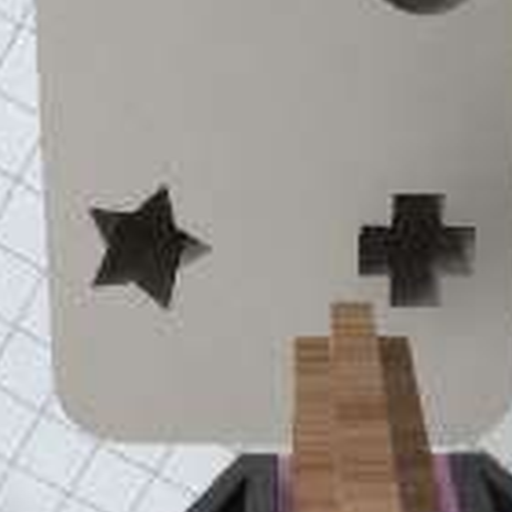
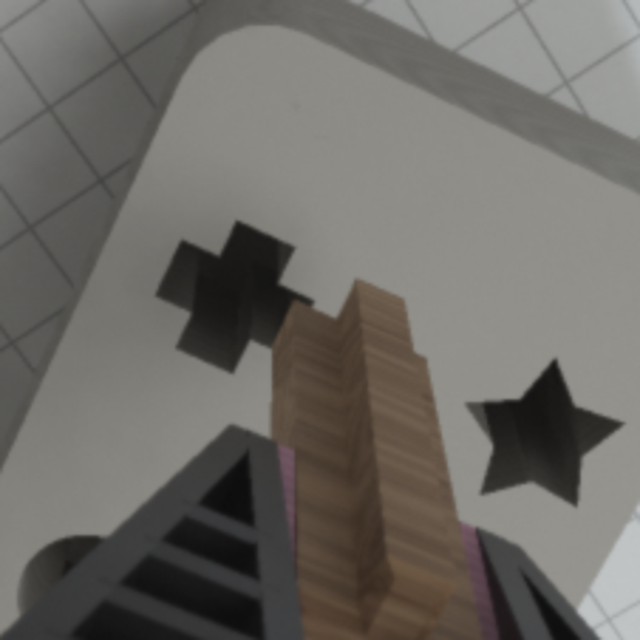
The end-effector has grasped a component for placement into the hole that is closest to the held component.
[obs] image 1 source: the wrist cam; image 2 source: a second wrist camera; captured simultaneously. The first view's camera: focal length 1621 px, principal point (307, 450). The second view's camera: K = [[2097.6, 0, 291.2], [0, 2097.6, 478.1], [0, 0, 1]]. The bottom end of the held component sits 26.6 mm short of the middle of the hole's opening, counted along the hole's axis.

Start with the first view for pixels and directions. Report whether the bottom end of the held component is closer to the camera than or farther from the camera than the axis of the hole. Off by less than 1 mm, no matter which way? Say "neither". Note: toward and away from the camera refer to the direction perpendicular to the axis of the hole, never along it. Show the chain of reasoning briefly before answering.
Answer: The first view: leading end at (350, 353), hole at (416, 251)
The second view: leading end at (349, 348), hole at (234, 298)
Let g be the gap along the axis, d the offset away from the first view's camera, and s the offset to the right in the first view
s ≈ -11.7 mm
In the first view it looks 11.0 mm out along the axis: 0.26 g + 0.96 d + 0.09 s = 11.0
In the second view it looks 4.3 mm out along the axis: 0.28 g - 0.95 d - 0.16 s = 4.3
Solving: g = 26.7 mm, d = 5.3 mm
Answer: farther
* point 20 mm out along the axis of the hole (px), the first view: (426, 287)
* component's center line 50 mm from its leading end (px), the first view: (363, 496)
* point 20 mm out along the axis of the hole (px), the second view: (230, 350)
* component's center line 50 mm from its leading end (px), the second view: (365, 533)
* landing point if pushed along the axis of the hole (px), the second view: (342, 279)
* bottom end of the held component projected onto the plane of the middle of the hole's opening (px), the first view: (346, 299)
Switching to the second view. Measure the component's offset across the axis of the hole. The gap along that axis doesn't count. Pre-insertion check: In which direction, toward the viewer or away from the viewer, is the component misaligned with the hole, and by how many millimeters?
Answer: Toward the viewer, 2.3 mm
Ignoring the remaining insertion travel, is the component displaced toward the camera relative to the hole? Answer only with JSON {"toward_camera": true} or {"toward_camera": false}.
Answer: {"toward_camera": true}
